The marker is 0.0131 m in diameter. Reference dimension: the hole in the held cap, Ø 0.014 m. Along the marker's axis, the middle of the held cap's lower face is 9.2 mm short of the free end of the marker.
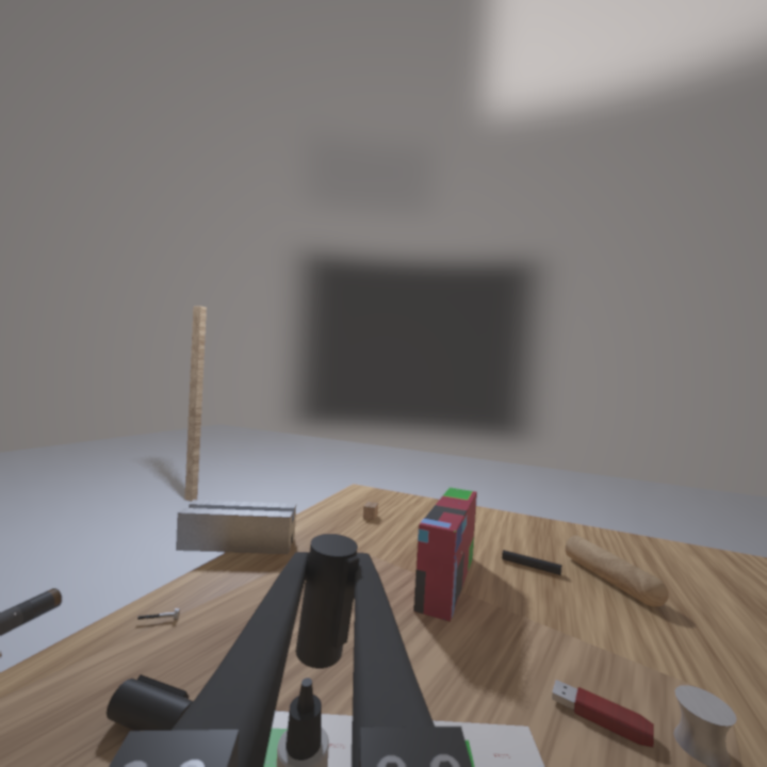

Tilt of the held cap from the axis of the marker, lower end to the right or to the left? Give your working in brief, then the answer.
Lower end at (319, 651)
30 mm back along its center line: (330, 573)
If it were straight, that would be at (323, 572)
The difference has a component of 6.9 px to the right
At about 2.71 px/mm, that's 6.9 / 2.71 = 2.5 mm
Its back end leans asin(2.5 / 30) = 5° that way, so its lower end points to the left
So: Left
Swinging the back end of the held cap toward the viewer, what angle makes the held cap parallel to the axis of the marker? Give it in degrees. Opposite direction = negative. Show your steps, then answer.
Lower end at (319, 651)
30 mm back along its center line: (330, 573)
If it were straight, that would be at (323, 572)
The difference has a component of 1.1 px toward the viewer
At about 1.38 px/mm, that's 1.1 / 1.38 = 0.8 mm
Its back end leans asin(0.8 / 30) = 2° that way, so its lower end points away from the viewer
So: -2
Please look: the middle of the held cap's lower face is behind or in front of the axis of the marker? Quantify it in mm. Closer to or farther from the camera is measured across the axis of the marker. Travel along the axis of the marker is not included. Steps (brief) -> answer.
Lower end at (319, 651), marker at (306, 681)
Gap along the axis ≈ 9.2 mm
Pushed straight on, it lands at (317, 675)
Its miss has a component of 5.9 px away from the viewer
Scale that way ≈ 2.11 px/mm
Offset = 5.9 / 2.11 = 2.8 mm
So: Behind, 2.8 mm
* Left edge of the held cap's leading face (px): (295, 650)
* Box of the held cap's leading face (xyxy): [295, 634, 342, 669]
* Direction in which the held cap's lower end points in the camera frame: [-0.14, 0.99, 0.04]
